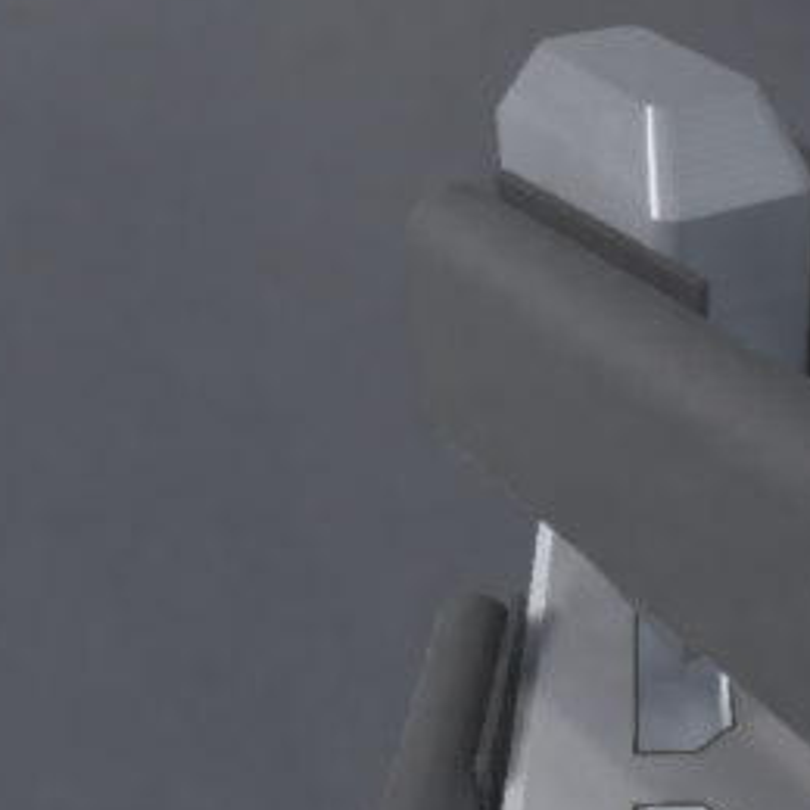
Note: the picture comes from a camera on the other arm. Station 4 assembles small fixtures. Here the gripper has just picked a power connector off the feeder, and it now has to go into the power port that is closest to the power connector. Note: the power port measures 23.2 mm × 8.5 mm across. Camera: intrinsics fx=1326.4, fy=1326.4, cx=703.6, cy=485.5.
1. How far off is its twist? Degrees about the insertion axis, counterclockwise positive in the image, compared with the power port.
+29
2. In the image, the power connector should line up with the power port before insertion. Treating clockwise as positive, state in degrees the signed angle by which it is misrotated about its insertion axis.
-29°
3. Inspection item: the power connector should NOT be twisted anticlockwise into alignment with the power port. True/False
True
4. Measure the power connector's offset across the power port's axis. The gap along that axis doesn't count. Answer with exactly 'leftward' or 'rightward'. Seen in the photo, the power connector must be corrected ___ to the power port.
rightward
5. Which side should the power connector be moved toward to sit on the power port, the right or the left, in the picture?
right
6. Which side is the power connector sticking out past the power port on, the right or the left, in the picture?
left
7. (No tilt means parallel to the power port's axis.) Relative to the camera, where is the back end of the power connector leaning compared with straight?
Toward the camera
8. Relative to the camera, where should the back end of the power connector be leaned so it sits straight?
Away from the camera
